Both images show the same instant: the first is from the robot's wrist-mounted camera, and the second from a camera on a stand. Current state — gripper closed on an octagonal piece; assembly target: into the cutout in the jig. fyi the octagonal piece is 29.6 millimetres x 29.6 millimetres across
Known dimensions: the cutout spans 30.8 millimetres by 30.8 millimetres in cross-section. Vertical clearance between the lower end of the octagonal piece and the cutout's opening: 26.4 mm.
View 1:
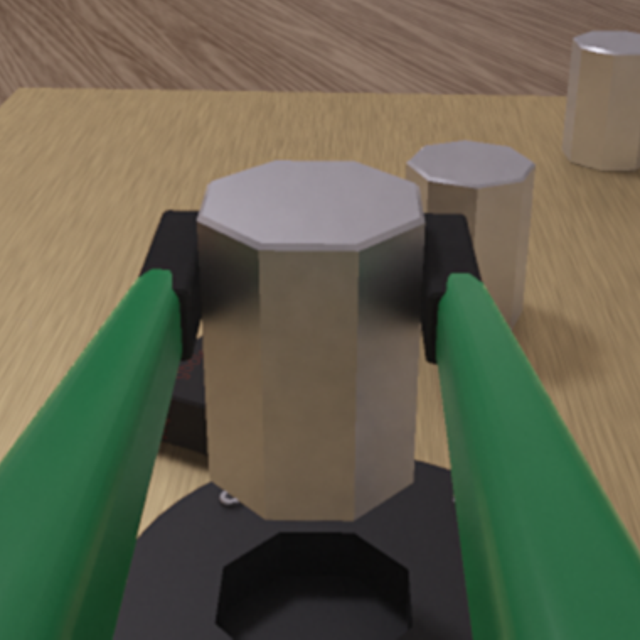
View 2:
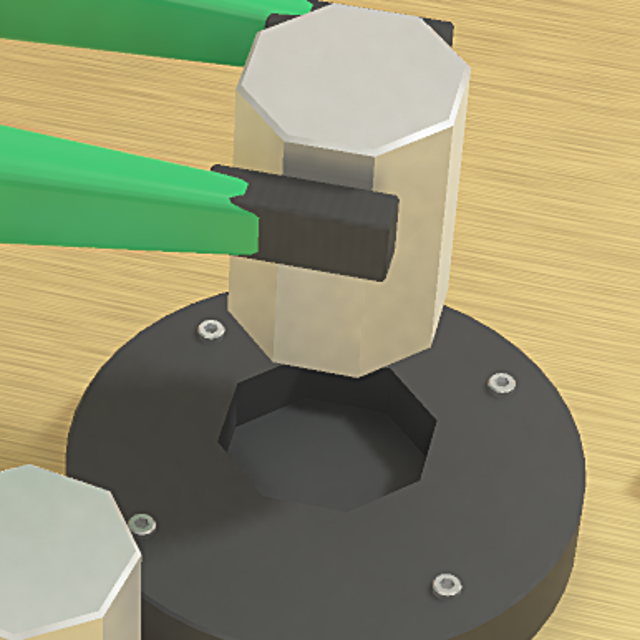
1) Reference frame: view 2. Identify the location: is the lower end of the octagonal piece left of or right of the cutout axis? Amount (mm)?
right, 0.2 mm
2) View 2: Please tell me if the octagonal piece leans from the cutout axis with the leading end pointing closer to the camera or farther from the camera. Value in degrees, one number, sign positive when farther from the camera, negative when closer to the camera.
0
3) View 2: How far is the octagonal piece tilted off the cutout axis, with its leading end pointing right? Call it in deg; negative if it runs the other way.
0
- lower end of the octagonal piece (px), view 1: (312, 459)
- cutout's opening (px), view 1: (314, 595)
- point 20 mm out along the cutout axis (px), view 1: (314, 494)
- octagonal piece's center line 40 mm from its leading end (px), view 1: (312, 215)
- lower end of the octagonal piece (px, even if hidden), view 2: (337, 302)
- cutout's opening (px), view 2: (327, 431)
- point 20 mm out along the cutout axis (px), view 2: (334, 336)
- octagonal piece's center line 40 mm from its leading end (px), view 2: (352, 89)
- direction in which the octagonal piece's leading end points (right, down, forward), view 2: [0.04, 0.66, 0.75]
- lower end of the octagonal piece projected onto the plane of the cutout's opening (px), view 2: (328, 429)
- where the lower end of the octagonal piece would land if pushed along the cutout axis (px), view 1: (312, 595)
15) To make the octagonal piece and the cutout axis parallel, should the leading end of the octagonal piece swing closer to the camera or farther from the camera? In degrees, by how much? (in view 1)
0°
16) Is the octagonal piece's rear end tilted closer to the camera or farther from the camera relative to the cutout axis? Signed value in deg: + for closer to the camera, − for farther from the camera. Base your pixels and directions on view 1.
0
